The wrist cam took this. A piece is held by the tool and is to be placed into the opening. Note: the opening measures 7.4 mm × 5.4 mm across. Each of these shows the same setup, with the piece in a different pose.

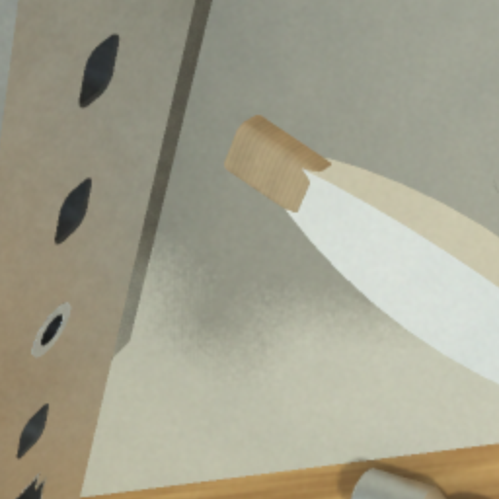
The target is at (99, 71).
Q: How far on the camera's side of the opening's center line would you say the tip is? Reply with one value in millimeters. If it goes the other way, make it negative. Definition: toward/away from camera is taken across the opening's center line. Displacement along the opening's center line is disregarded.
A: -5.5
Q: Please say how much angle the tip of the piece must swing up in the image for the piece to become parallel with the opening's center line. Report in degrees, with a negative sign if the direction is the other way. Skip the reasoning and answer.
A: -5
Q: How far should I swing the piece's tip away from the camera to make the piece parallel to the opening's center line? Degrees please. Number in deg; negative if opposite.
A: -3
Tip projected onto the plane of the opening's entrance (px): (120, 73)

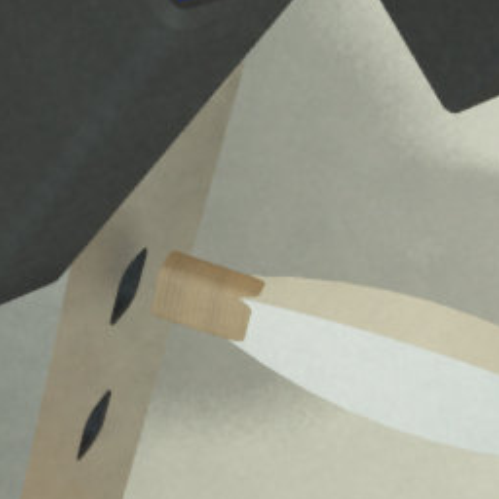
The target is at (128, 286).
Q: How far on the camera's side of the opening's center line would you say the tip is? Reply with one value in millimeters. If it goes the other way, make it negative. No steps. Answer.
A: -0.8
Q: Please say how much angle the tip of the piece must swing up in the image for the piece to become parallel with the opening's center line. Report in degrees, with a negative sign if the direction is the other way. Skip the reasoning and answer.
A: 7
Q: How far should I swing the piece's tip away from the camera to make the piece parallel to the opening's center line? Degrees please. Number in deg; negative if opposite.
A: 3
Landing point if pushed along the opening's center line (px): (138, 271)

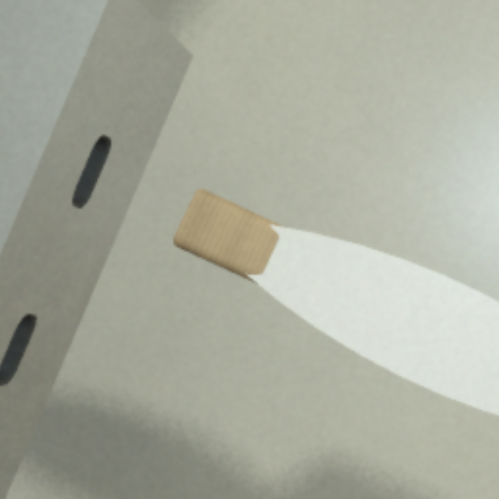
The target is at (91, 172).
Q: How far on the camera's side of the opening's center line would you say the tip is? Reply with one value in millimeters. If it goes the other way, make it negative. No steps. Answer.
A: 5.3
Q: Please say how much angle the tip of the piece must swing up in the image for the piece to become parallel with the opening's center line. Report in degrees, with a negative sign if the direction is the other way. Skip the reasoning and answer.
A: -2
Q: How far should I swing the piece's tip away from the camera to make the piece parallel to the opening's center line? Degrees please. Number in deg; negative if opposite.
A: 0
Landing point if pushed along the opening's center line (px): (75, 169)

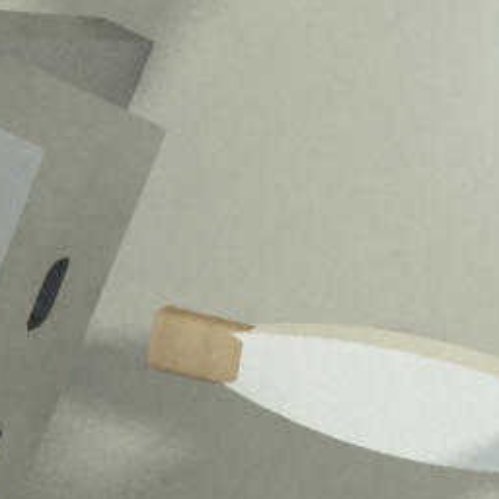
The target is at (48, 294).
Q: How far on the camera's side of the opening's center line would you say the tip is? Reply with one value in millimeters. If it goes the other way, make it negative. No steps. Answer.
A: -2.0
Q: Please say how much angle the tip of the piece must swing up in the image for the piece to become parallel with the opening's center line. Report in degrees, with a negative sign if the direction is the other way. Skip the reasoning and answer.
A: 11
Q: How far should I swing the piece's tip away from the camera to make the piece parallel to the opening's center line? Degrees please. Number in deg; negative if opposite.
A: -5
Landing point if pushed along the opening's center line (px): (55, 291)

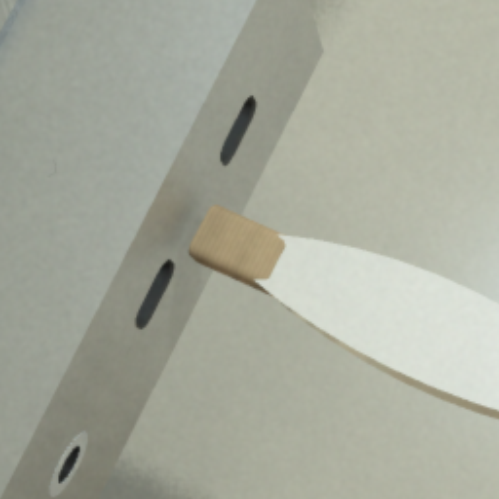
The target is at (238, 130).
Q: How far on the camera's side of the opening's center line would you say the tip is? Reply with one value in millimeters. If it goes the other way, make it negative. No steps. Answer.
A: 1.3
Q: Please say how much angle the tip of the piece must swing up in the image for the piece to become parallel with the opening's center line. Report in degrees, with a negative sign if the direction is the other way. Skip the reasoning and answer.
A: 1
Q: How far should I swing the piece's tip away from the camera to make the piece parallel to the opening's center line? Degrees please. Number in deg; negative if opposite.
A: -8
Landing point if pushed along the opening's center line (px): (191, 226)
